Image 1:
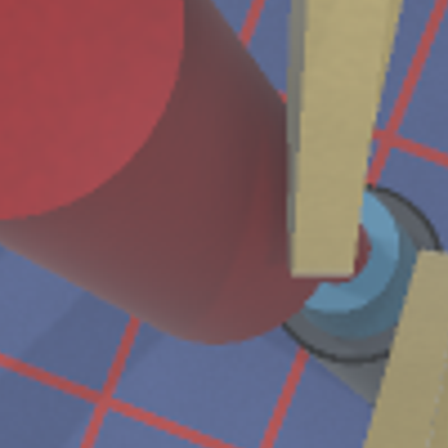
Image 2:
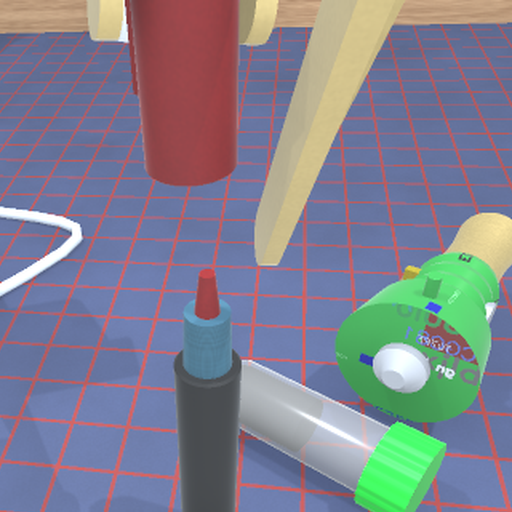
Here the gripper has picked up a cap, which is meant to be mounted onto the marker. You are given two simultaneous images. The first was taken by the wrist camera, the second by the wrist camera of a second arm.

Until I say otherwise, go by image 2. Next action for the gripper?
Move the cap 2.7 mm right and 4.2 mm to the far side. Then guide it straight on.

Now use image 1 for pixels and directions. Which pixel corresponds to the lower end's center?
(218,222)

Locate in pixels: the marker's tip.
(321,229)

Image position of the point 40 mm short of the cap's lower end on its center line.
(68,89)

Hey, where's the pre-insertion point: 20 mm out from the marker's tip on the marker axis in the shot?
(286,183)

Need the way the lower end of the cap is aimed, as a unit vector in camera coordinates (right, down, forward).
[0.17, -0.04, 0.98]

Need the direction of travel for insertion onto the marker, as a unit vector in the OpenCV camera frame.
[0.15, -0.04, 0.99]

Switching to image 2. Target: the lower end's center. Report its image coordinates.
(191,164)

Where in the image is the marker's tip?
(207,273)

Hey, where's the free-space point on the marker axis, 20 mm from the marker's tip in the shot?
(206,183)

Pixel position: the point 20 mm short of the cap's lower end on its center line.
(186,41)

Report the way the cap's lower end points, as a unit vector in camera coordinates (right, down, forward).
[0.09, 0.71, 0.70]

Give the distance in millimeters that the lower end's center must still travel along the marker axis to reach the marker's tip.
25.7 mm

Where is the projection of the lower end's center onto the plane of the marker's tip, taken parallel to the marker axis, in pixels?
(193,286)

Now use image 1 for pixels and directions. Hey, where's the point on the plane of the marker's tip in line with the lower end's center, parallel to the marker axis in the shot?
(273,275)

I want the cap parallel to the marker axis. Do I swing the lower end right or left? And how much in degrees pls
left, 1°

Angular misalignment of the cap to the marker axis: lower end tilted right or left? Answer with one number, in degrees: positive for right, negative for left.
+1

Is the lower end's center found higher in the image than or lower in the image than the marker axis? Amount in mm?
lower, 3.4 mm

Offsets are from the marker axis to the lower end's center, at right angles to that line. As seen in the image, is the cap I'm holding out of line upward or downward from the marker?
downward
